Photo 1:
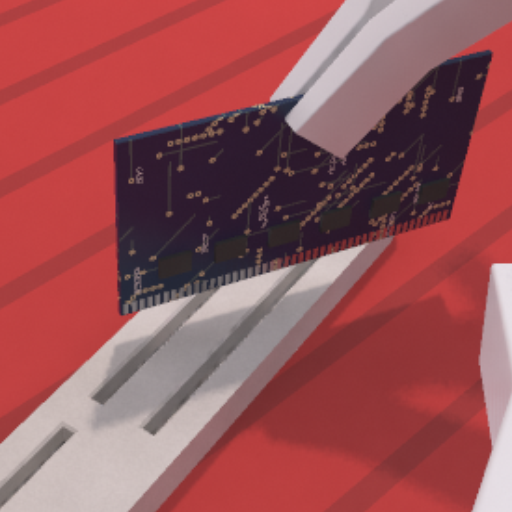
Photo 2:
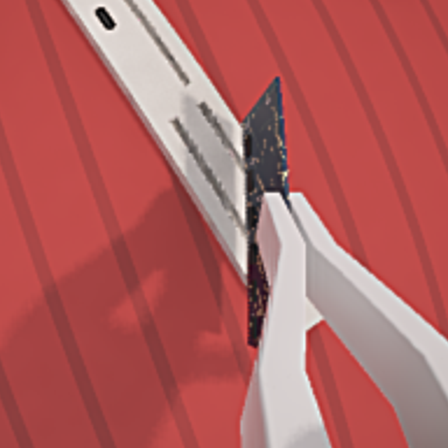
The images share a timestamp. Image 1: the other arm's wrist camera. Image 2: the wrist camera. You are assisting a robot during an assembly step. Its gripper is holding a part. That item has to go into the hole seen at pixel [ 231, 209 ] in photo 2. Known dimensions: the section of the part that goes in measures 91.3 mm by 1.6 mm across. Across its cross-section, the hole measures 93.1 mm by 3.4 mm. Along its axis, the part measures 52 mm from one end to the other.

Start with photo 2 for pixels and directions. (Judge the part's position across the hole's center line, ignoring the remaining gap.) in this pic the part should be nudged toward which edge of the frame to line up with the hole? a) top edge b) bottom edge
a
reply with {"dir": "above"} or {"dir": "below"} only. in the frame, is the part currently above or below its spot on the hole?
{"dir": "below"}
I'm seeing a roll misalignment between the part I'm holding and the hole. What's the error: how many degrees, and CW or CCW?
31° CW
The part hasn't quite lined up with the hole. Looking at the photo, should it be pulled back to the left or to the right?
It should be pulled back to the left.
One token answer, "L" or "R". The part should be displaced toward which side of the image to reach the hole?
L
